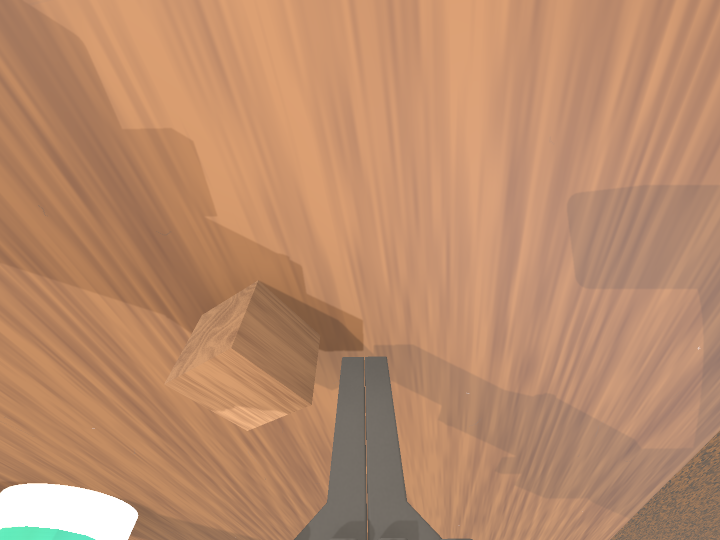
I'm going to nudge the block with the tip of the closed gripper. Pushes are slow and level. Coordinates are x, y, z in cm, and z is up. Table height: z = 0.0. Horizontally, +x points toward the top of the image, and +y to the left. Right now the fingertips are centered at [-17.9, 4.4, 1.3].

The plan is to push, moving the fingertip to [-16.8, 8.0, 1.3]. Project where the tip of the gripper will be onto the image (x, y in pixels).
[262, 353]

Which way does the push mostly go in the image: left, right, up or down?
left

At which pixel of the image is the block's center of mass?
[252, 356]

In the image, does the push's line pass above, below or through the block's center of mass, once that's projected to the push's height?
Through it

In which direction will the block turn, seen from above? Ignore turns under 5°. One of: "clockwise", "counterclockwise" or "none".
none

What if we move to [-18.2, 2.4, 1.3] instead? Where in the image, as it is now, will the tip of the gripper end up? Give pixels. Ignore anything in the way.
[416, 376]

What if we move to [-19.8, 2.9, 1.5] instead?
[399, 404]

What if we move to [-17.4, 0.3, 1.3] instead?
[475, 363]

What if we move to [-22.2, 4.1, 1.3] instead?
[369, 429]
